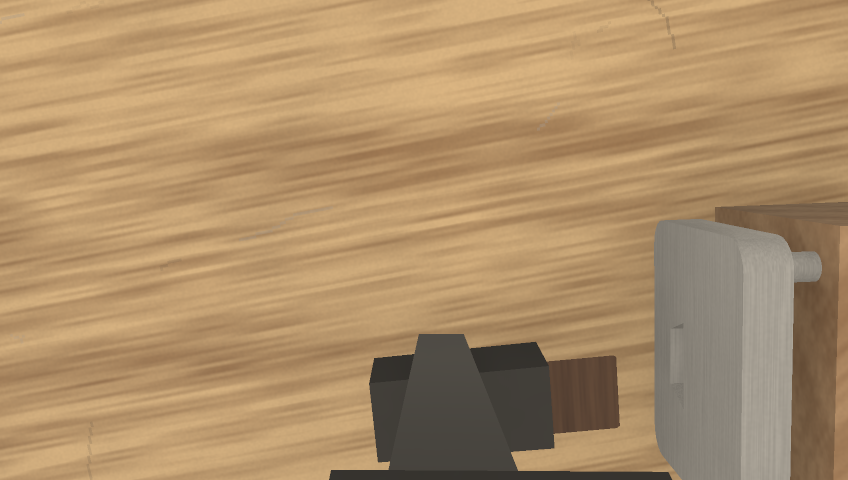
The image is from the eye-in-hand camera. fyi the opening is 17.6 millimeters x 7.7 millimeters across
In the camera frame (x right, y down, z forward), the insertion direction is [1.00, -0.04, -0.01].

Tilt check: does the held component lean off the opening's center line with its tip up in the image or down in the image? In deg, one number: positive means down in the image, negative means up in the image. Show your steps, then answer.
Tip at [614, 386]
30 mm back along its center line: [465, 399]
If it were straight, that would be at [465, 391]
The difference has a component of 8.2 px down in the image
At about 5.07 px/mm, that's 8.2 / 5.07 = 1.6 mm
Its rear end leans asin(1.6 / 30) = 3° that way, so its tip points up in the image
So: -3
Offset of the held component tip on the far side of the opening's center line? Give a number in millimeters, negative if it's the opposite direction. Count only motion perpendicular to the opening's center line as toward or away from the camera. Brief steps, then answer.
Tip at [614, 386], opening at [676, 361]
Gap along the axis ≈ 13.2 mm
Pushed straight in, it lands at [680, 384]
Its miss has a component of 1.1 px toward the camera
Scale that way ≈ 1.64 px/mm
Offset = 1.1 / 1.64 = 0.7 mm
So: -0.7
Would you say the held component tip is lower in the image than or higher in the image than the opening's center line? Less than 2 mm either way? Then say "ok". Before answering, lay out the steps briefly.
Tip at [614, 386], opening at [676, 361]
Gap along the axis ≈ 13.2 mm
Pushed straight in, it lands at [680, 384]
Its miss has a component of 23.0 px down in the image
Scale that way ≈ 5.05 px/mm
Offset = 23.0 / 5.05 = 4.6 mm
So: Lower
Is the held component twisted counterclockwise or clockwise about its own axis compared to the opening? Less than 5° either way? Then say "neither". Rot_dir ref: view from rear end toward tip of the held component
neither
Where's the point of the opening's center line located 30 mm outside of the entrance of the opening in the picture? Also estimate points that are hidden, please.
[529, 366]
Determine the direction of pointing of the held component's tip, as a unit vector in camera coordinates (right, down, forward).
[1.00, -0.09, -0.01]
